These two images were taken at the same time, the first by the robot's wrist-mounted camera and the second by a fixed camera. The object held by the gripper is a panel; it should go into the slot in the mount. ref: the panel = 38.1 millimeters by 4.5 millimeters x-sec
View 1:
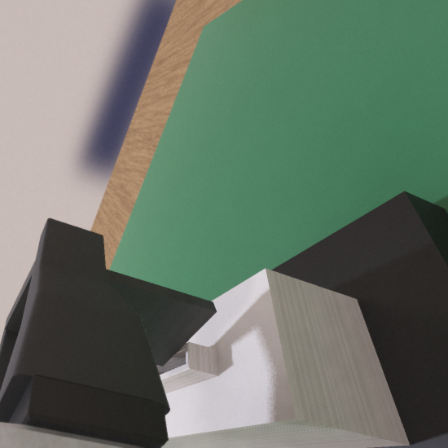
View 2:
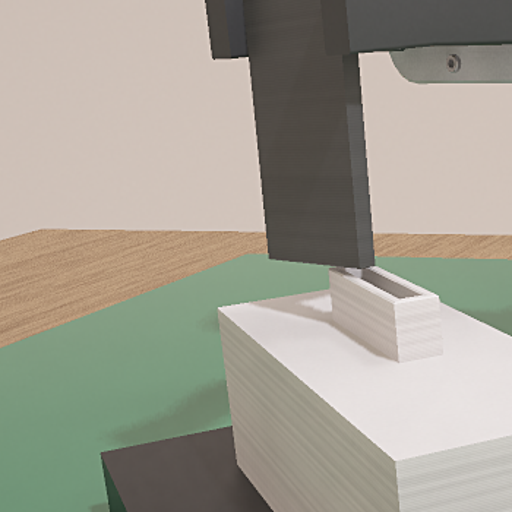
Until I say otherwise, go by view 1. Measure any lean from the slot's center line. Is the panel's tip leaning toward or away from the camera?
It's leaning away from the camera.
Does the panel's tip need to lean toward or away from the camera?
It needs to lean toward the camera.
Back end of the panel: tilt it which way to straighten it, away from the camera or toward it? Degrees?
Away from the camera, 4°
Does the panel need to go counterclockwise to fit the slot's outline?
No
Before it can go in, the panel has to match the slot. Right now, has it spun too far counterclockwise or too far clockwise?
counterclockwise
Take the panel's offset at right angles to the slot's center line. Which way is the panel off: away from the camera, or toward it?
toward
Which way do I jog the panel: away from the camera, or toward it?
away
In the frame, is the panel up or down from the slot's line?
It's up from the line in the frame.
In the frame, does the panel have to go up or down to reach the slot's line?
It has to go down in the frame.
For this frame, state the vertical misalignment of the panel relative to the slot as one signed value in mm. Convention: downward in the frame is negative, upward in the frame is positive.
+15 mm
